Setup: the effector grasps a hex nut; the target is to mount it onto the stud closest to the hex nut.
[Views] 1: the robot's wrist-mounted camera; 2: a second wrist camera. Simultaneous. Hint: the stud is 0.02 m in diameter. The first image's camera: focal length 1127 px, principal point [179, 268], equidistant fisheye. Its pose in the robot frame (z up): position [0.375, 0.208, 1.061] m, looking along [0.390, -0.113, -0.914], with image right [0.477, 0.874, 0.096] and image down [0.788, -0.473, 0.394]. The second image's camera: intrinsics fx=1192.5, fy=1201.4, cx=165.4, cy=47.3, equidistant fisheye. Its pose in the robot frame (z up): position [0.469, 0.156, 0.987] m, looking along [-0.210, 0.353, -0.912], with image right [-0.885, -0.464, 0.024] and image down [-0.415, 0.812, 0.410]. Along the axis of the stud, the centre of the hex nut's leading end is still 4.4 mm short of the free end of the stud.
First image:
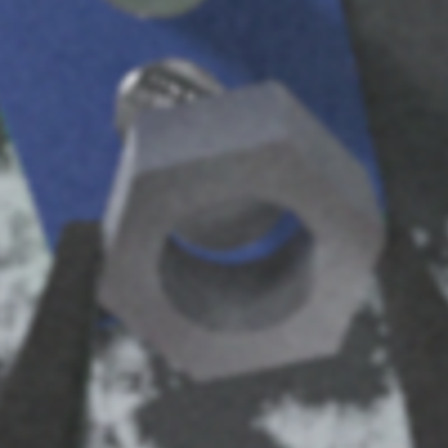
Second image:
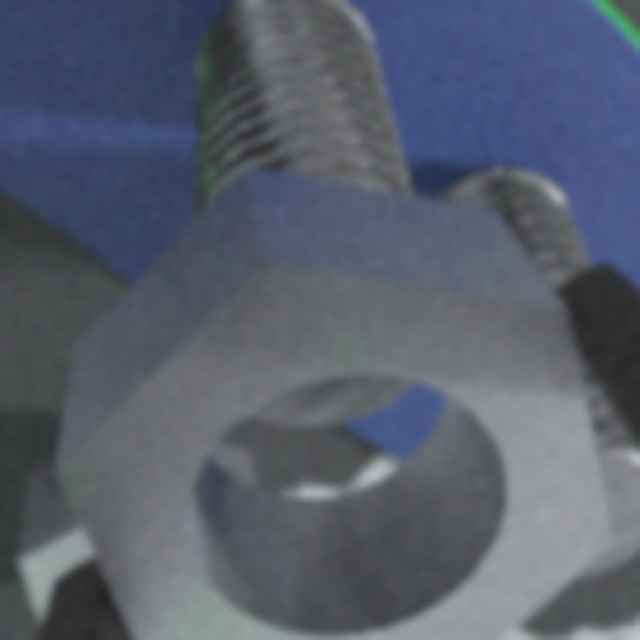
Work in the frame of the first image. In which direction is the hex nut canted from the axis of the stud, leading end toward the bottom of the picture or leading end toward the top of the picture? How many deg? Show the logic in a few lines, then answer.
Leading end at [233, 199]
10 mm back along its center line: [236, 238]
If it were straight, that would be at [251, 223]
The difference has a component of 14.7 px toward the bottom of the picture
At about 7.35 px/mm, that's 14.7 / 7.35 = 2.0 mm
Its rear end leans asin(2.0 / 10) = 12° that way, so its leading end points toward the top of the picture
Answer: 12 degrees up
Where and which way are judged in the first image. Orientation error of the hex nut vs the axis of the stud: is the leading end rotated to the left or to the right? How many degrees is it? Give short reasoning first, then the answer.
Leading end at [233, 199]
10 mm back along its center line: [236, 238]
If it were straight, that would be at [251, 223]
The difference has a component of 13.1 px to the left
At about 7.62 px/mm, that's 13.1 / 7.62 = 1.7 mm
Its rear end leans asin(1.7 / 10) = 10° that way, so its leading end points to the right
Answer: 10 degrees right
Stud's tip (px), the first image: [225, 189]
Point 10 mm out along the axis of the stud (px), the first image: [242, 212]
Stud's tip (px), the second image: [316, 345]
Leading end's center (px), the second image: [319, 385]
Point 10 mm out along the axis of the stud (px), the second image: [325, 438]
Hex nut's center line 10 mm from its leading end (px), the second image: [336, 456]
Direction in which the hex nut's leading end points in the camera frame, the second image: [0.00, -0.22, 0.97]
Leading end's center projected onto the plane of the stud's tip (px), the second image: [315, 345]
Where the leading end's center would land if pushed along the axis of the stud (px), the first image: [226, 189]
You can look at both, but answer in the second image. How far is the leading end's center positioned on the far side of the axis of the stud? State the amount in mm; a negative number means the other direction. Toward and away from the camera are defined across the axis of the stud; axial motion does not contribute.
0.1
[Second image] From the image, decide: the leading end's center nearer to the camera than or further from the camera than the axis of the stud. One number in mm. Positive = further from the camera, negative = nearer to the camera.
0.1
